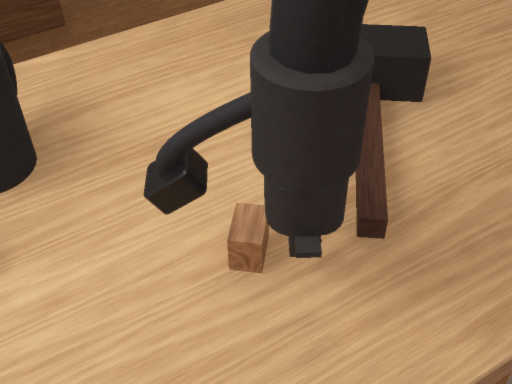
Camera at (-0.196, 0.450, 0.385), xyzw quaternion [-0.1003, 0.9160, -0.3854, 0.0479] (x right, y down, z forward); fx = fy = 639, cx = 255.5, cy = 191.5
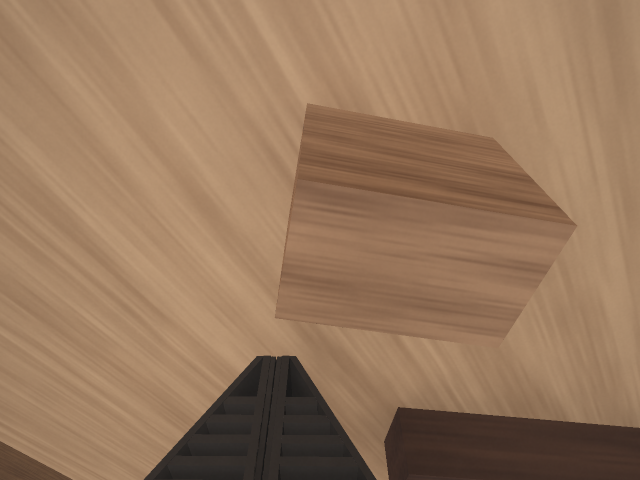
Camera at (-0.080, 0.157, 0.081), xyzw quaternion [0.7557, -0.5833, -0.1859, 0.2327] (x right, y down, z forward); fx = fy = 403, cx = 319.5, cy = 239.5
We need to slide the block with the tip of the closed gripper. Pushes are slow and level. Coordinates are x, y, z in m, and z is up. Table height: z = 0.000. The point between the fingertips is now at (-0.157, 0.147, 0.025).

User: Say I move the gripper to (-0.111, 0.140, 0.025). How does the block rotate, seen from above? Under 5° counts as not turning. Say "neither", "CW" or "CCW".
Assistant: CW
